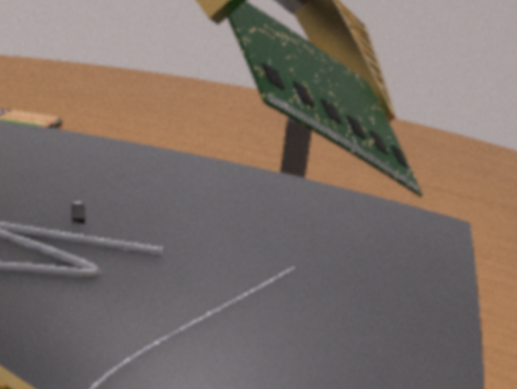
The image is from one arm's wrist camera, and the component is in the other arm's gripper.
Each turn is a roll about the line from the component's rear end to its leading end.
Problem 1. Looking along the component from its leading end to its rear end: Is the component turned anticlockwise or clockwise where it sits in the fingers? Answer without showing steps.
anticlockwise

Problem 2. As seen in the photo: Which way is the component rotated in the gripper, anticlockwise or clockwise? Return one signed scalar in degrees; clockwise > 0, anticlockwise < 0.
-6

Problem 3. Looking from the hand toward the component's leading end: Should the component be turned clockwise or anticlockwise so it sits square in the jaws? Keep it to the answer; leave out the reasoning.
anticlockwise
